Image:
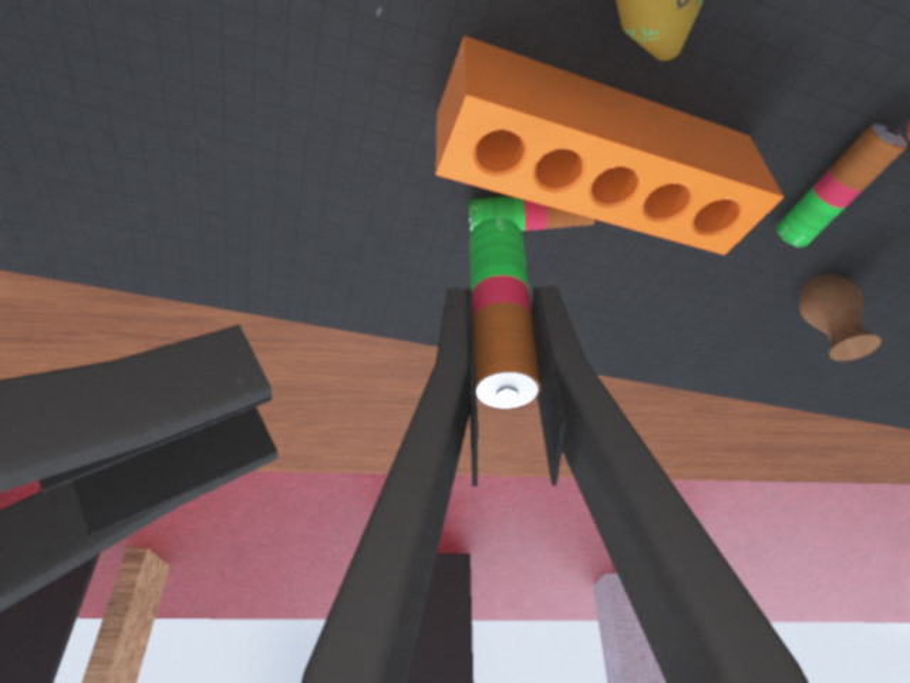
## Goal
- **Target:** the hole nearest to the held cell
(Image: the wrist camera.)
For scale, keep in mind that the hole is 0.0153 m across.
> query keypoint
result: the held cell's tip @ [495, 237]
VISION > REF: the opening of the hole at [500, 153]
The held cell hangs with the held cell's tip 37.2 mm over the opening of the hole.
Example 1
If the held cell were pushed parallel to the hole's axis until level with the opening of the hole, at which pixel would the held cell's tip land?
[489, 154]
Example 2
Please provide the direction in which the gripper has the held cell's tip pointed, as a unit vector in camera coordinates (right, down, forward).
[0.00, -0.76, 0.65]
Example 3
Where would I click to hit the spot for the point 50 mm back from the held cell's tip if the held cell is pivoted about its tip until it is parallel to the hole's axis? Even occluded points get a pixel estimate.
[508, 398]
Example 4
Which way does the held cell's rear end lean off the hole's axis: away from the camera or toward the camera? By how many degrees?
toward, 3°
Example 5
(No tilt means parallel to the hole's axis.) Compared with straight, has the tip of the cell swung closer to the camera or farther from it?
farther
